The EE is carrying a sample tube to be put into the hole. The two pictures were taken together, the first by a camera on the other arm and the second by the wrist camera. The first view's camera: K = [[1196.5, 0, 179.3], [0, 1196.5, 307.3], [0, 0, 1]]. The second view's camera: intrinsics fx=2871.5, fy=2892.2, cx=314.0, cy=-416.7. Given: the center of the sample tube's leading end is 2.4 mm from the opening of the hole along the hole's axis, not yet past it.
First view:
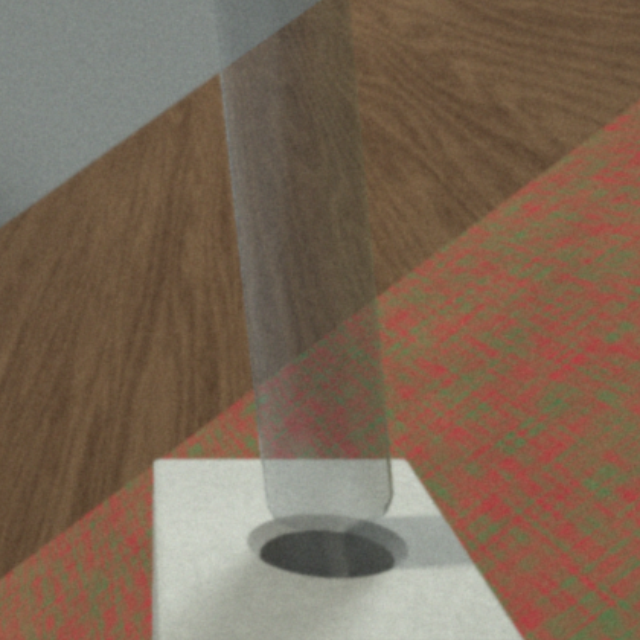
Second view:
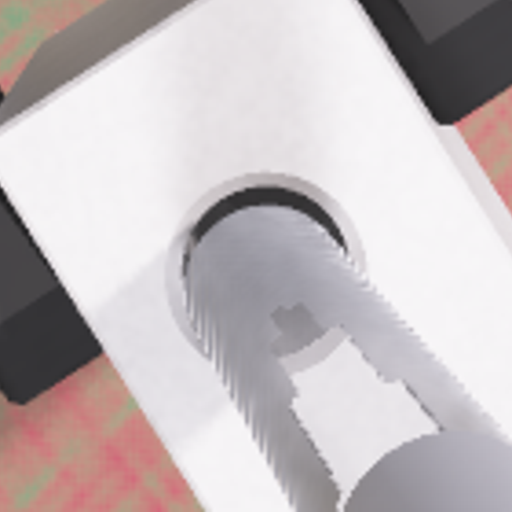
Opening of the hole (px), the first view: [327, 544]
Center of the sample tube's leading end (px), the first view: [330, 511]
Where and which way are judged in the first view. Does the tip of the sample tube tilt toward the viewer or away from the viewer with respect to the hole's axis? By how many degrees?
3 degrees toward
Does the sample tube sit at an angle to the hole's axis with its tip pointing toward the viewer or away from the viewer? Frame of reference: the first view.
Toward
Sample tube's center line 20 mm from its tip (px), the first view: [302, 222]
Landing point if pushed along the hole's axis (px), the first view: [329, 544]
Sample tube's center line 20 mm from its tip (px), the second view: [323, 370]
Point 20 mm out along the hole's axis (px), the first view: [338, 259]
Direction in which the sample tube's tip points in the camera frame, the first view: [0.11, 0.98, 0.13]
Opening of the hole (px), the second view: [266, 274]
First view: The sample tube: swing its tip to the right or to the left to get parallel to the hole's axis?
Left
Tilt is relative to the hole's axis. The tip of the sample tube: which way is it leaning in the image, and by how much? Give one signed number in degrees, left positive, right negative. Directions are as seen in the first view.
-8°
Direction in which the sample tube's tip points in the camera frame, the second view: [-0.16, 0.04, 0.99]
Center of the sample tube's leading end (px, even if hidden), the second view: [263, 284]
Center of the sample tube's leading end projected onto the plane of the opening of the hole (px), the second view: [263, 275]
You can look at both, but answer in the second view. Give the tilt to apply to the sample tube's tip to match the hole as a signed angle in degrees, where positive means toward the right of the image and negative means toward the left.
+8°
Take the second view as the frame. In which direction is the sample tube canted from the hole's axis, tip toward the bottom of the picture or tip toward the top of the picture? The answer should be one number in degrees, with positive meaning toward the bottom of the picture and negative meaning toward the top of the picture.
0
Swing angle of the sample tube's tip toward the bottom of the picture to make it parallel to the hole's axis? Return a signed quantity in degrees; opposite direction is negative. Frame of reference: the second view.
0
